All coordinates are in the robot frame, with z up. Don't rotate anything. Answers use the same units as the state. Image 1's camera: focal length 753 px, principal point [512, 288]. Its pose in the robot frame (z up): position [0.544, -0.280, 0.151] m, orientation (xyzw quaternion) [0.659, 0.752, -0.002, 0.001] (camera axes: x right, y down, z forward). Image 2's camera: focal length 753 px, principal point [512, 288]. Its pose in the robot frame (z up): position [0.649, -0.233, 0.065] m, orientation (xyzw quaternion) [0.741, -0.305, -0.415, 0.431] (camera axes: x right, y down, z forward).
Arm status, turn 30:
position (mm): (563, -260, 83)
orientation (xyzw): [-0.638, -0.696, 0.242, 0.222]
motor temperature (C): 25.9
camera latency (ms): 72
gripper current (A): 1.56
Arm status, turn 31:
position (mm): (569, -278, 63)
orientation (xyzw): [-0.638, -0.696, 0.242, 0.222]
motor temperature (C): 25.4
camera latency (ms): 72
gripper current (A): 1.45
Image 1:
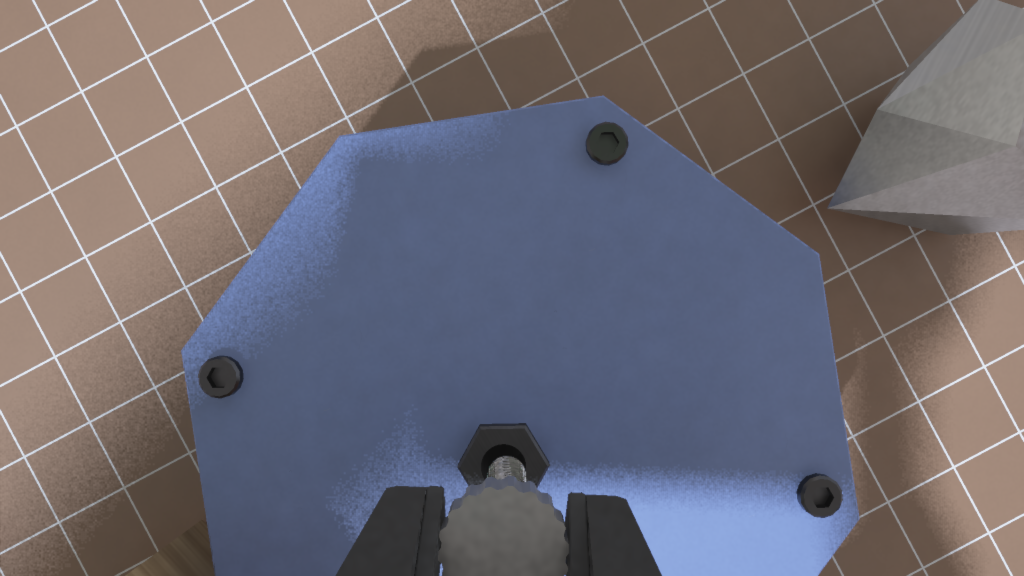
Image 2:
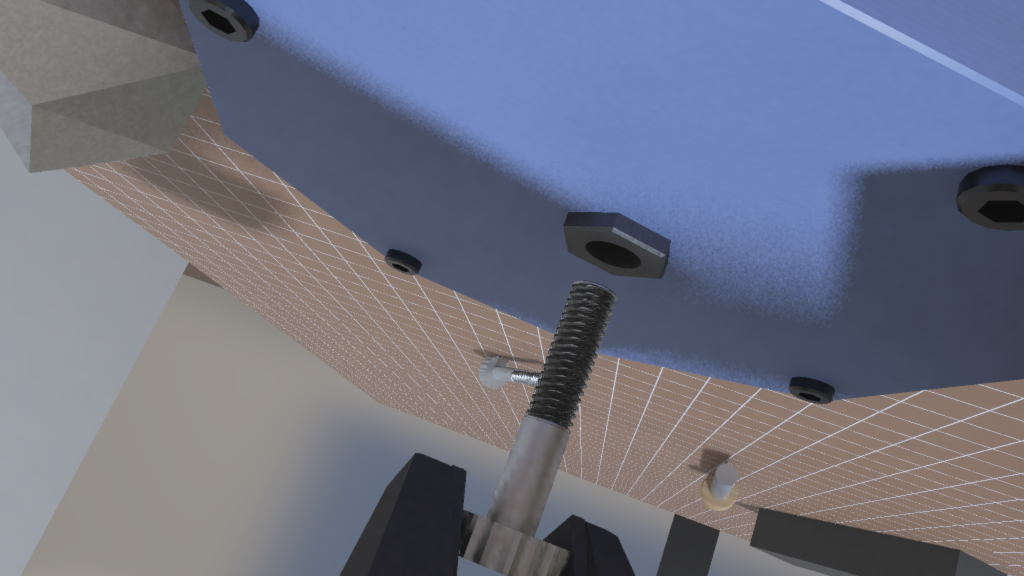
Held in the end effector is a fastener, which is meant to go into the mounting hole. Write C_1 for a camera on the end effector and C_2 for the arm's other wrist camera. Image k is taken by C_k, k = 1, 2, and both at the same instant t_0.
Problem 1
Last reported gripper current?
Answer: 1.45 A
